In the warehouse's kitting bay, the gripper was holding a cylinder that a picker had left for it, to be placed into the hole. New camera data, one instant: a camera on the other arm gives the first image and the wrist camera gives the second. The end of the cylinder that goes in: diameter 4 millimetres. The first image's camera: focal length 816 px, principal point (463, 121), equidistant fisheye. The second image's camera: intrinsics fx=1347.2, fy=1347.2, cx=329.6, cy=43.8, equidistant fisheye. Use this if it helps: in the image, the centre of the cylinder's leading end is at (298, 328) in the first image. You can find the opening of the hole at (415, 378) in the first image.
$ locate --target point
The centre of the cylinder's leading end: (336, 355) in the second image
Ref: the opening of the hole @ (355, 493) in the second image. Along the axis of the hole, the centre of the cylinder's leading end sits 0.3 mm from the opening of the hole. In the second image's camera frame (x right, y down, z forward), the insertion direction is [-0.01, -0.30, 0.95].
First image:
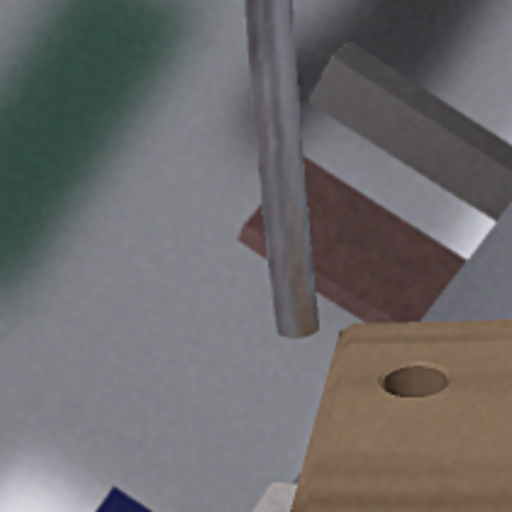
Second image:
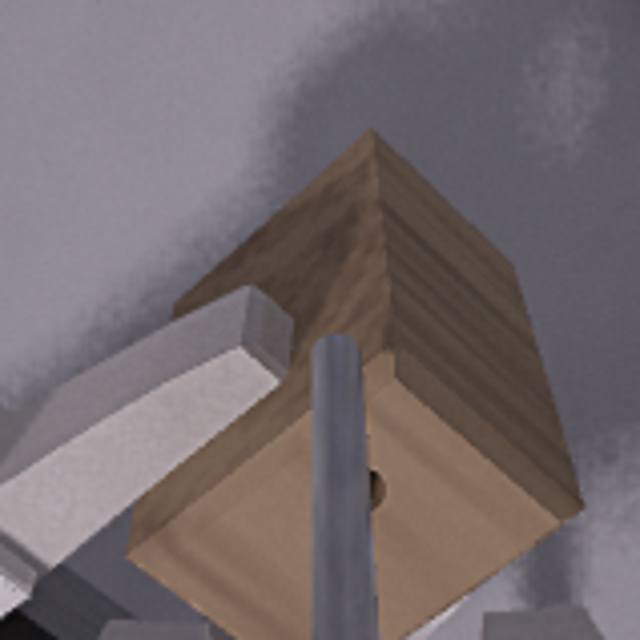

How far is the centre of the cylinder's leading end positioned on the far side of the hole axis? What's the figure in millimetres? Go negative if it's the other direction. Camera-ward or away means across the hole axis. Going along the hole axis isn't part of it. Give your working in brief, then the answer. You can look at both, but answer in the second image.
The second image: tip at (336, 355), hole at (355, 493)
The first image: tip at (298, 328), hole at (415, 378)
Let g be the gap along the axis, d the offset away from the second image's camera, and s the offset to the right in the second image
s ≈ -1.1 mm
In the second image it looks -11.1 mm out along the axis: 0.6 g + 0.8 d + 0.01 s = -11.1
In the first image it looks 5.1 mm out along the axis: 0.86 g - 0.37 d + 0.35 s = 5.1
Solving: g = 0.3 mm, d = -14.1 mm
Answer: -14.1
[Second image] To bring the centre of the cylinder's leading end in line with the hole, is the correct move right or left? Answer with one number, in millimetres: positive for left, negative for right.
-1.1
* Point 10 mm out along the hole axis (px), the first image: (408, 266)
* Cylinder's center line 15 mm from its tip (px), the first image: (281, 172)
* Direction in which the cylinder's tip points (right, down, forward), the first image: [0.03, 0.97, 0.23]
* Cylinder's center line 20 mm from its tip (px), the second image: (341, 506)
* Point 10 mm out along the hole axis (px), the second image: (358, 568)
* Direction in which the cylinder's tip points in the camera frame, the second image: [-0.01, -0.30, 0.95]
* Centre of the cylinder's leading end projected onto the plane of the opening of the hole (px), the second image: (336, 353)
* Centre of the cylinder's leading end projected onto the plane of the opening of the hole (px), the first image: (298, 331)
